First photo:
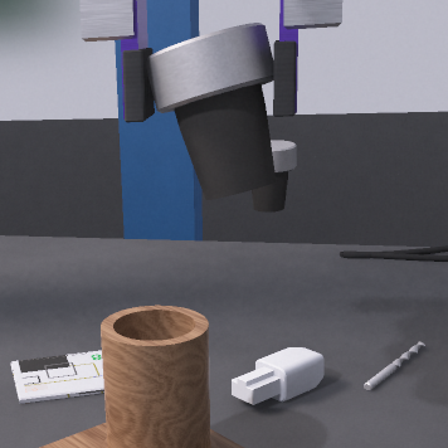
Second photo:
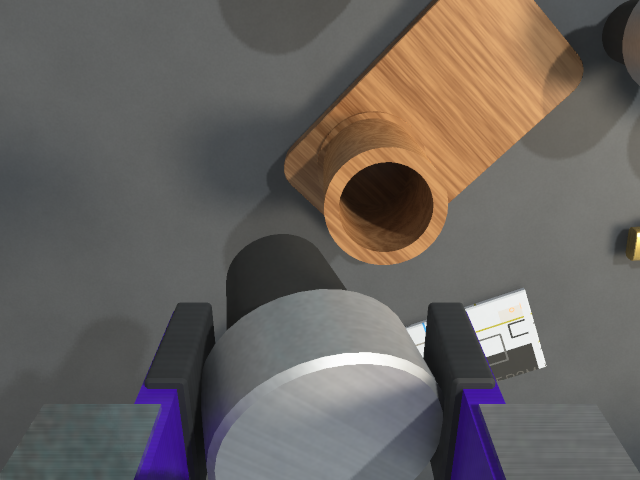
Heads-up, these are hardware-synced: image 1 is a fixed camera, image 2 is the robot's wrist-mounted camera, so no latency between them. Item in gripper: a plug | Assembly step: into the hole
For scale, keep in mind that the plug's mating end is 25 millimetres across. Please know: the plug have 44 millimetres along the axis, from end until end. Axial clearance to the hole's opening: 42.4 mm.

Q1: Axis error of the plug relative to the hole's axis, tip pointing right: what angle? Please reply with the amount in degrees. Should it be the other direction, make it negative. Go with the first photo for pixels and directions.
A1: +13
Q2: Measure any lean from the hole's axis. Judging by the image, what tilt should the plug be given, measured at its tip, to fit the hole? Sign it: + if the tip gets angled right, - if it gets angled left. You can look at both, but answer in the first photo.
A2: -13°
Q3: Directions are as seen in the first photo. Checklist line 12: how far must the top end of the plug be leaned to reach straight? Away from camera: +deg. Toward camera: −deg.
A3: -11°
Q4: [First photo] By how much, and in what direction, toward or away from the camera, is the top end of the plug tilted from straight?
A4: 11° away from the camera
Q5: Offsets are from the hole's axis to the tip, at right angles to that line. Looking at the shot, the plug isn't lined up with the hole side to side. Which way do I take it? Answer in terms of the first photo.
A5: Left
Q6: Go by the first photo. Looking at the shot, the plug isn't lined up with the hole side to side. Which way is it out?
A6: Right
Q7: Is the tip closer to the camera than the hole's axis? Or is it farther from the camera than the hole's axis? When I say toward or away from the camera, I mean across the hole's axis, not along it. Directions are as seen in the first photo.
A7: closer
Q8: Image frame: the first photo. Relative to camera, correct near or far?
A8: Far
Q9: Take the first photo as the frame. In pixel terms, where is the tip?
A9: [240, 190]
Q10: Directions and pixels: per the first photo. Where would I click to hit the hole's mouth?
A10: [154, 324]
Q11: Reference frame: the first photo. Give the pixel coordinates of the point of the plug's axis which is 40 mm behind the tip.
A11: [206, 55]
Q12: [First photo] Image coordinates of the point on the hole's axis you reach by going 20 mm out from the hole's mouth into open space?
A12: [151, 264]
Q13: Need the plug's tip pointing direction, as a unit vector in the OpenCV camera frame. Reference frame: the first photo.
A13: [0.27, 0.96, 0.12]
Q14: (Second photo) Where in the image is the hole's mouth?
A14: [385, 208]
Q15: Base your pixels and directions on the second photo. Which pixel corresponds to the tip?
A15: [277, 277]
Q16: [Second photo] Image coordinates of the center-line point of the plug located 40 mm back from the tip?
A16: [326, 431]
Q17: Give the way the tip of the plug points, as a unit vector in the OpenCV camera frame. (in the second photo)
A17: [-0.24, -0.50, 0.83]
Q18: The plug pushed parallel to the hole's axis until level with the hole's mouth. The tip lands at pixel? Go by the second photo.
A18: [288, 210]
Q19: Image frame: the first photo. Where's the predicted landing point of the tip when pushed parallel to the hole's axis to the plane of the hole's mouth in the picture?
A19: [240, 325]
